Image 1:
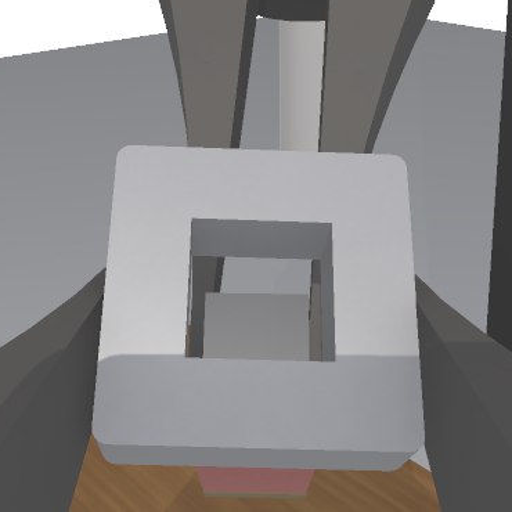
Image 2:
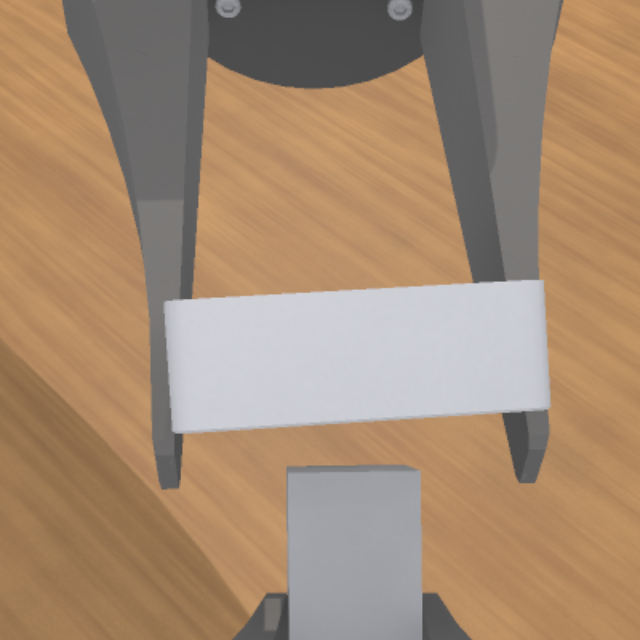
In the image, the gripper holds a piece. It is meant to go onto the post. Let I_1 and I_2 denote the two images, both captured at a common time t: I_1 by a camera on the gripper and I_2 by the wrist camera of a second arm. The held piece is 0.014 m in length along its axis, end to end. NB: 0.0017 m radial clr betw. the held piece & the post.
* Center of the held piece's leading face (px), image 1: (255, 320)
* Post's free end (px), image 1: (256, 344)
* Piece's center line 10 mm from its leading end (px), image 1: (259, 297)
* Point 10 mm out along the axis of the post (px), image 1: (256, 325)
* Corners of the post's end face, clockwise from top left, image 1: (205, 292), (308, 294), (309, 398), (201, 397)
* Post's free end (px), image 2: (349, 468)
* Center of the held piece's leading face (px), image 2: (351, 416)
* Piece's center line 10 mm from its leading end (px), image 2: (346, 336)
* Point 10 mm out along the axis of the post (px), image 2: (348, 389)
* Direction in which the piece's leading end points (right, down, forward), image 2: [0.06, 1.00, 0.03]
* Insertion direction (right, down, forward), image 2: [0.01, 1.00, 0.00]
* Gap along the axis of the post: 6.6 mm
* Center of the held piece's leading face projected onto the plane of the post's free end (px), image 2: (352, 469)
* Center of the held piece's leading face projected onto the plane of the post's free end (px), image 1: (255, 332)
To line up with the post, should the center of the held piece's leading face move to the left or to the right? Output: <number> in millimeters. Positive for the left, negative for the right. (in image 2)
0.3
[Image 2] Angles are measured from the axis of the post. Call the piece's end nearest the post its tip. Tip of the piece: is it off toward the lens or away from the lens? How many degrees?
Away from the lens, 2°
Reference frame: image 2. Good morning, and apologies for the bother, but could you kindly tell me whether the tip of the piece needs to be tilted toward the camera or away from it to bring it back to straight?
Toward
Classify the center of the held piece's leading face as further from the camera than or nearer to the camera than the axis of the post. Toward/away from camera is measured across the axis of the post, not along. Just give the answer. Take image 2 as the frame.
Nearer
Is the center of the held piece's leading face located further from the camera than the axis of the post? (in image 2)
No
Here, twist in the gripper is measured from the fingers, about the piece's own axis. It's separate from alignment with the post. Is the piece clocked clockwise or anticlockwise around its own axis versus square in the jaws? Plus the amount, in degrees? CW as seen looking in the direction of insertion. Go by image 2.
0°
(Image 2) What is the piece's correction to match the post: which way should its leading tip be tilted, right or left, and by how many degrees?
Left, 3 degrees
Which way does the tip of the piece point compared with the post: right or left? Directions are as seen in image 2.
Right
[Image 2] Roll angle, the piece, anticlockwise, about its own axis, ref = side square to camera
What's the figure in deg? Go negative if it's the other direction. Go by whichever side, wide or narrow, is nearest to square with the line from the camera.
4
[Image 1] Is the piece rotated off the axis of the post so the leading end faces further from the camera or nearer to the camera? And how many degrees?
Nearer, 1°
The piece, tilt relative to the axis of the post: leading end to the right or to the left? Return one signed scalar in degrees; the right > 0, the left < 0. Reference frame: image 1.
-3
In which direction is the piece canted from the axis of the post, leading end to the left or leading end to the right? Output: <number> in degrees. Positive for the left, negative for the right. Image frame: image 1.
3
